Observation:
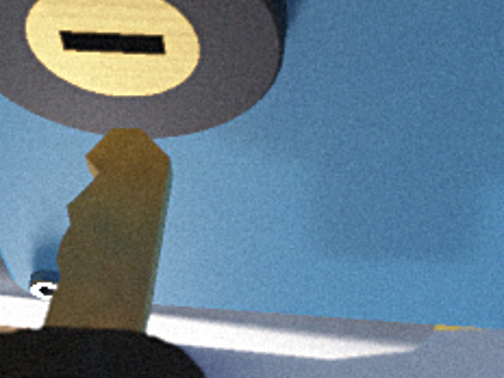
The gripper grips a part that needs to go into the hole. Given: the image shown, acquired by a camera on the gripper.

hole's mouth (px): (112,42)
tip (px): (129,136)
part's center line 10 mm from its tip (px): (111,233)
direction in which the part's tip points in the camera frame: [0.13, -0.89, 0.43]
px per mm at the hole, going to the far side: 7.8
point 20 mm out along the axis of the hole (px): (76,261)
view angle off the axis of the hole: 53°
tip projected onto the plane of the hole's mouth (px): (136,91)
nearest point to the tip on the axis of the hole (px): (104,90)

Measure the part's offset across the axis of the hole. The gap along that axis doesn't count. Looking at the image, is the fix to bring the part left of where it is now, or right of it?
The fix is to bring it left.

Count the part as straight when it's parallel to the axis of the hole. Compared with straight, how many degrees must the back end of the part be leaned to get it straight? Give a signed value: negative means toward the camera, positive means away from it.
+7°

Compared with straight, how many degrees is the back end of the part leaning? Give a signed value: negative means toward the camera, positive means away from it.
-7°

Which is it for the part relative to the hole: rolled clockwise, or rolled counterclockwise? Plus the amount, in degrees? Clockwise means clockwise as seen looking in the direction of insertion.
3° counterclockwise

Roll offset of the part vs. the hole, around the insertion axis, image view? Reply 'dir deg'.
ccw 3

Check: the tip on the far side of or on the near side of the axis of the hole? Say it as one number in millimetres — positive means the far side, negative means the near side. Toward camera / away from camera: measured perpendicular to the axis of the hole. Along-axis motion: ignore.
+5.9

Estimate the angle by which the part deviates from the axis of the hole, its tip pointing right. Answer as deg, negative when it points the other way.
+2

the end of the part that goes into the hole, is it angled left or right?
right
